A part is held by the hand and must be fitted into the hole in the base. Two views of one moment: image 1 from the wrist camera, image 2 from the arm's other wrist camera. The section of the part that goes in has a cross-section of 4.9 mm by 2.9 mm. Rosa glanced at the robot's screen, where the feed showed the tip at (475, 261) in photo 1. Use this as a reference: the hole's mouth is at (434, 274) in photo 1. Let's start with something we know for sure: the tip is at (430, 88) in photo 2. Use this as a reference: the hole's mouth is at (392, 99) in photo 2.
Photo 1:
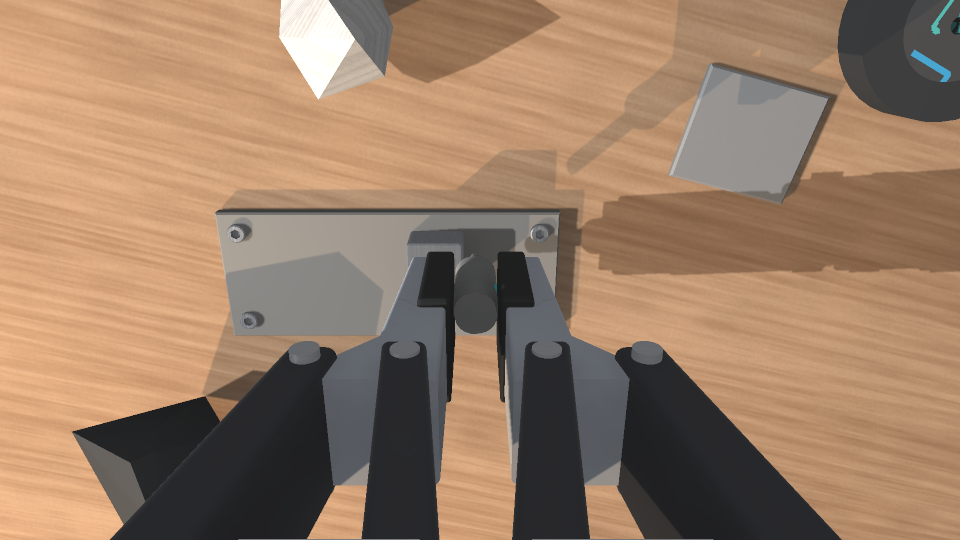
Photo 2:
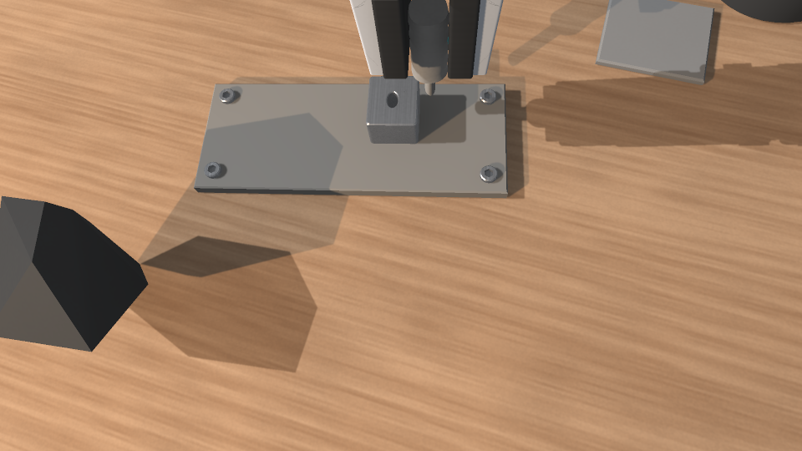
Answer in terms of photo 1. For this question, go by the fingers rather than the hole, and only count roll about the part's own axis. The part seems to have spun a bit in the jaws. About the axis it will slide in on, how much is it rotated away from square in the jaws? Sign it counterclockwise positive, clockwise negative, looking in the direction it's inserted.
8°
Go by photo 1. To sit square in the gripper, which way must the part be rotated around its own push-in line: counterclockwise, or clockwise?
It must be rotated clockwise, by 8 degrees.
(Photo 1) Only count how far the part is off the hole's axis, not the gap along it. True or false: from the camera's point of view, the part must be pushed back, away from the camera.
True
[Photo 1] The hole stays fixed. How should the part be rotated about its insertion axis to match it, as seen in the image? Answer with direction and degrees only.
clockwise 8 degrees
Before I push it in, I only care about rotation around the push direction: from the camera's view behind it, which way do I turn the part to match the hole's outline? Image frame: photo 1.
Clockwise
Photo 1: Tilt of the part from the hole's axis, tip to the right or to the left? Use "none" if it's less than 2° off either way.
none
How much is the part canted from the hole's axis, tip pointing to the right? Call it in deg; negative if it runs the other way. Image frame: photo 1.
0
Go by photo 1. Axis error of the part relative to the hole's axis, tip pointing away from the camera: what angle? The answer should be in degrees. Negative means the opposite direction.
0
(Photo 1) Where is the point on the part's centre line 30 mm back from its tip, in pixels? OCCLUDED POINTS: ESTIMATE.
(475, 311)
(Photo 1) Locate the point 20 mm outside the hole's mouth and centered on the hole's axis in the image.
(429, 306)
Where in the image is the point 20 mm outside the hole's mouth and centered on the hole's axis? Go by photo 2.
(386, 53)
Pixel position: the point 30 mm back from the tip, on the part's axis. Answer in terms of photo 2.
(428, 12)
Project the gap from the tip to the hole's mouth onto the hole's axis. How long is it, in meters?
0.0001 m
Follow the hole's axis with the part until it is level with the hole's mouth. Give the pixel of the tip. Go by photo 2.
(430, 89)
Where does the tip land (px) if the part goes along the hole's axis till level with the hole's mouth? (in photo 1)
(475, 261)
